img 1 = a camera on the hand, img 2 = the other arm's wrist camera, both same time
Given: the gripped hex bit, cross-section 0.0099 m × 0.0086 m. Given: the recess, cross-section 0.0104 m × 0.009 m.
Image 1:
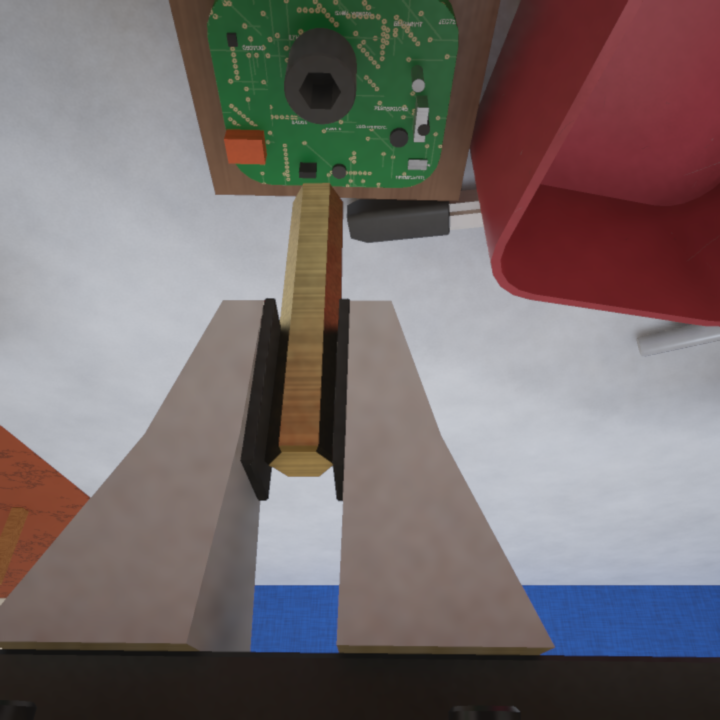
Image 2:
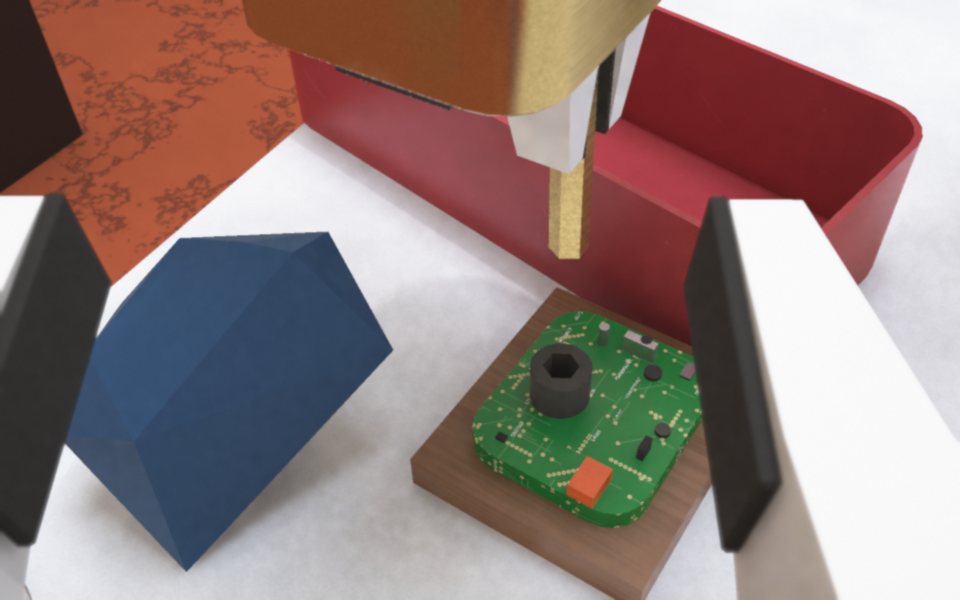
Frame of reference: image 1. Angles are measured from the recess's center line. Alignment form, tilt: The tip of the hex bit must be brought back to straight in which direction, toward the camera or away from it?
The tip must be brought back 2° toward the camera.

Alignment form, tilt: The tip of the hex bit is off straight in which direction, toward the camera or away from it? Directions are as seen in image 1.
The tip is off straight by 2° away from the camera.

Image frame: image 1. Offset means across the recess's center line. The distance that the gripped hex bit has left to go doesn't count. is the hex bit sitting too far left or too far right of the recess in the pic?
too far right

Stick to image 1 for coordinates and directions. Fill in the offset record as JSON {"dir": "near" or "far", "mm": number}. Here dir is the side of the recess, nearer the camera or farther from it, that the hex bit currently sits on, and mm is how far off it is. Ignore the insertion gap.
{"dir": "near", "mm": 1.3}

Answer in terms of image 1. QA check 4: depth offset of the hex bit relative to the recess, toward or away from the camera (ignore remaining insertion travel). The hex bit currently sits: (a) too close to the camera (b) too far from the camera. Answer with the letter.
a
